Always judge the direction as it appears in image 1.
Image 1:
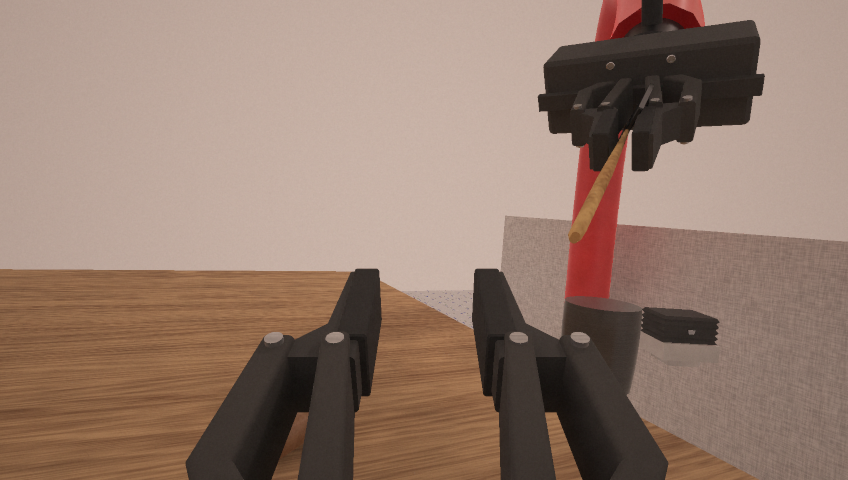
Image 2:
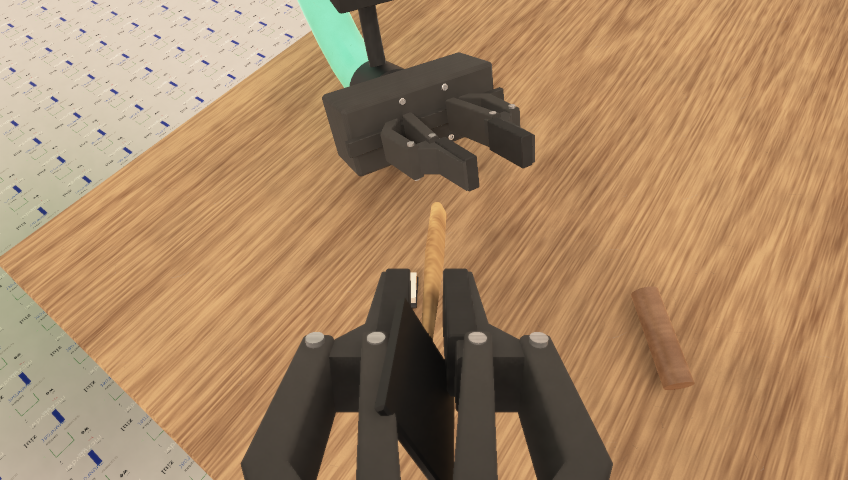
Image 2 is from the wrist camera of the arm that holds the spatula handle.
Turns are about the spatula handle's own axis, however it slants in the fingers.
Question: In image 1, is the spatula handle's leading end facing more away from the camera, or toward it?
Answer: toward

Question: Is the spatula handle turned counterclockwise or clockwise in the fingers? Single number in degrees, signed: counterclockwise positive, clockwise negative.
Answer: -28
